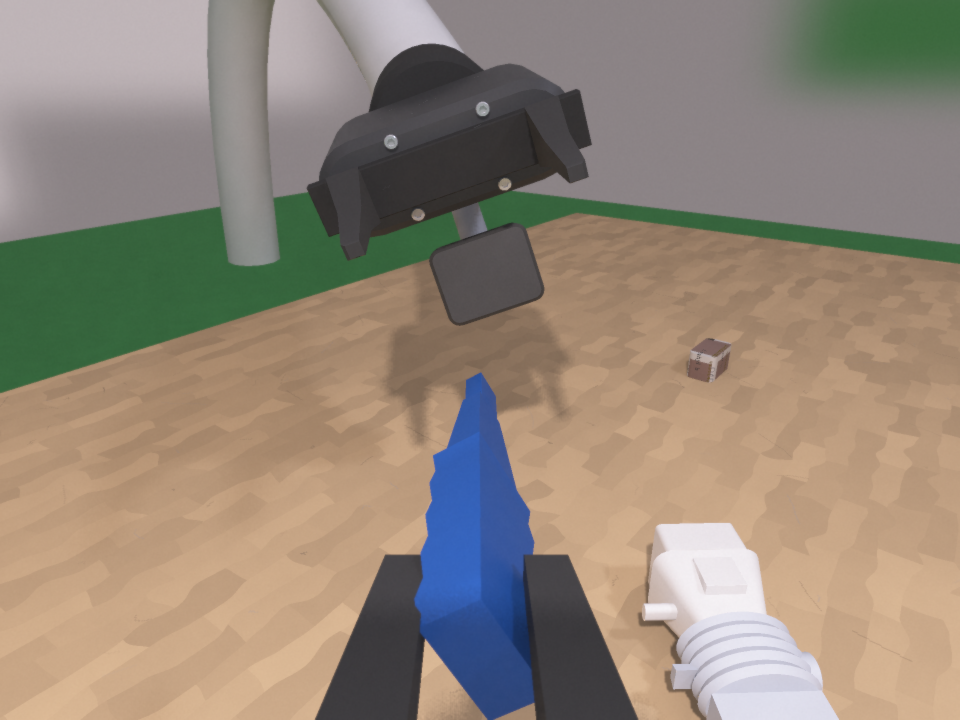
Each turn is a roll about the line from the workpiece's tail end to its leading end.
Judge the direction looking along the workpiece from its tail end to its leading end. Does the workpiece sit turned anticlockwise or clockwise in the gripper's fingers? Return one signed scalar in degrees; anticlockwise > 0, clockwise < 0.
30

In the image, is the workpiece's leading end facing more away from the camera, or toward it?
away

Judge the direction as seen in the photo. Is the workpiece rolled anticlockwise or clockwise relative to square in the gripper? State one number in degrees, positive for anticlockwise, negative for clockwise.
30

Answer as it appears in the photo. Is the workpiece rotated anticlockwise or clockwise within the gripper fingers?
anticlockwise
